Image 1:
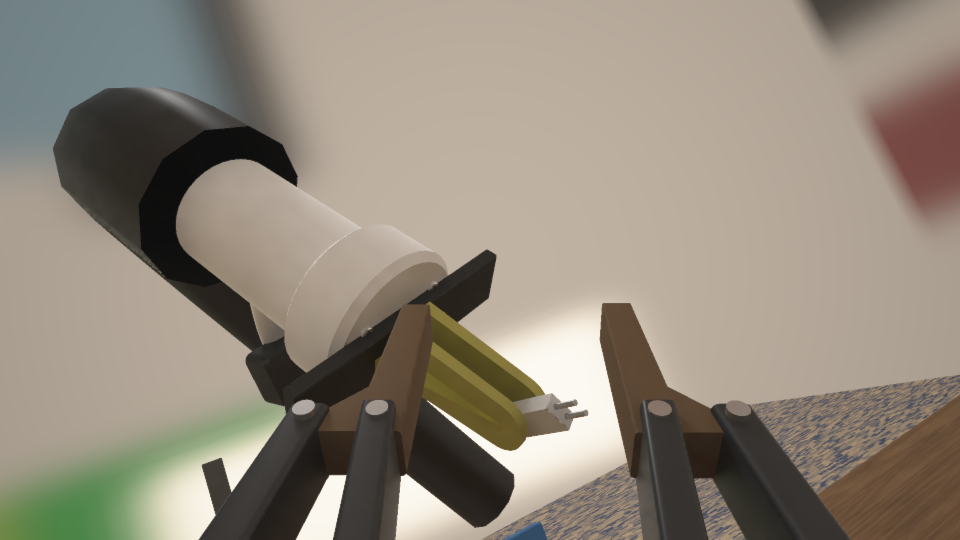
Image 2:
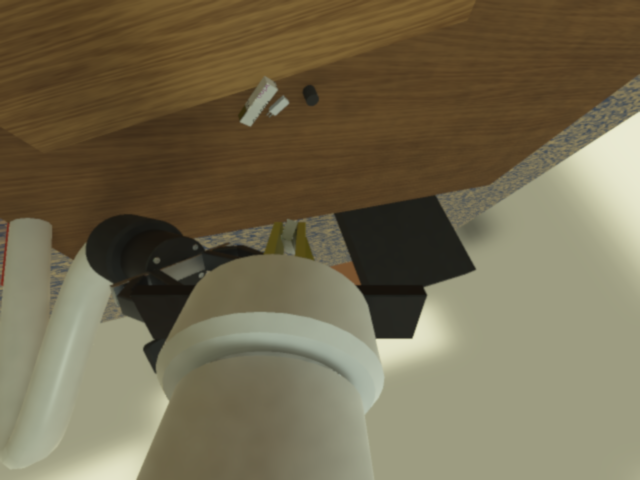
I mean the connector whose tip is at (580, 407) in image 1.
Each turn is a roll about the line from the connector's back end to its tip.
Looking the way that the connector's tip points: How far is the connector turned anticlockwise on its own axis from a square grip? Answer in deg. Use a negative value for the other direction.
-18
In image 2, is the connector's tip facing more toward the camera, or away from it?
away
